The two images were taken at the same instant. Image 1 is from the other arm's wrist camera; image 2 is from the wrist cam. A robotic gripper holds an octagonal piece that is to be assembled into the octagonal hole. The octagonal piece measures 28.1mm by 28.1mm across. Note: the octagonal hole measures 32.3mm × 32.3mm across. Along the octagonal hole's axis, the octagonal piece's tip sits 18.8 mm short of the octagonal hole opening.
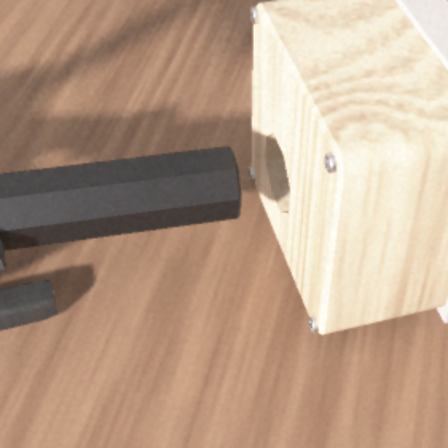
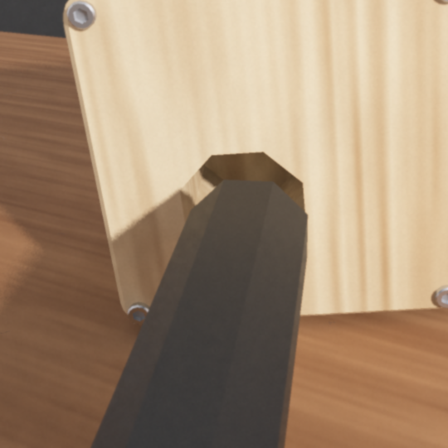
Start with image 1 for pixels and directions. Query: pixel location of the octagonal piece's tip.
(234,181)
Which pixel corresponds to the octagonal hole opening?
(277,173)
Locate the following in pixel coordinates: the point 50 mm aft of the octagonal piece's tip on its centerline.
(107,198)
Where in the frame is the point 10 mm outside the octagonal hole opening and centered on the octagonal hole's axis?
(253,178)
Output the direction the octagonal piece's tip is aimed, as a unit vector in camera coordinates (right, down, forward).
[0.98, -0.12, 0.18]
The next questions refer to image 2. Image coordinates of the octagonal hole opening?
(243,209)
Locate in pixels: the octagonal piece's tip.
(250,231)
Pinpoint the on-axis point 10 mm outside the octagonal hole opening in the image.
(241,227)
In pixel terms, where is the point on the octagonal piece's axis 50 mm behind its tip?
(218,353)
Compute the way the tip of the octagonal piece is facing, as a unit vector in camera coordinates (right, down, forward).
[0.08, -0.44, 0.90]
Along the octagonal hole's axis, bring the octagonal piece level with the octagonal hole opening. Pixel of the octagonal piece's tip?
(254,197)
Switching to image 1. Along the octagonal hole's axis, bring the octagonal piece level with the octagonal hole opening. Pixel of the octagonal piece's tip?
(279,172)
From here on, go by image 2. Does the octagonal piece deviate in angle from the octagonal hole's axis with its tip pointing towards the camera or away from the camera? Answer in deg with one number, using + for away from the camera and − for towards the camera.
0.6
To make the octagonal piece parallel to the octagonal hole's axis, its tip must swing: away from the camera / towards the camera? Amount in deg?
Towards, 0.6°
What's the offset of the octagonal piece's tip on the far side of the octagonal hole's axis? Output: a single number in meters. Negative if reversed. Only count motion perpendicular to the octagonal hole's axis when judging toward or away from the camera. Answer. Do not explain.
-0.004
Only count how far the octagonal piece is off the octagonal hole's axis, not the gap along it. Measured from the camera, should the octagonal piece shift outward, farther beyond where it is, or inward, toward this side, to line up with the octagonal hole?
Outward
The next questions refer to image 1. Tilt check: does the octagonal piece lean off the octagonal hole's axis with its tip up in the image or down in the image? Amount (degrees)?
Down, 3.4°
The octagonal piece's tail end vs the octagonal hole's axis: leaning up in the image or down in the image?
Up
